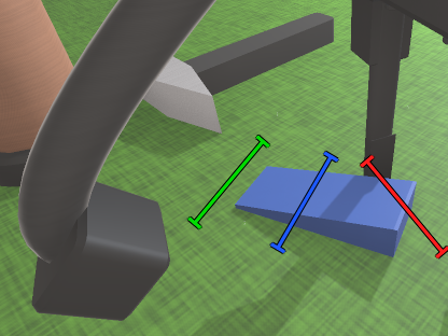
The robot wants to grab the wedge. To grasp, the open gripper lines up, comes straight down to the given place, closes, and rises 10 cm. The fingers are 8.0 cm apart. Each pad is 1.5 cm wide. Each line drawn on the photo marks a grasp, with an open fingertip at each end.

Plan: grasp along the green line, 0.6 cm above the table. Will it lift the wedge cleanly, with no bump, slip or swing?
No.
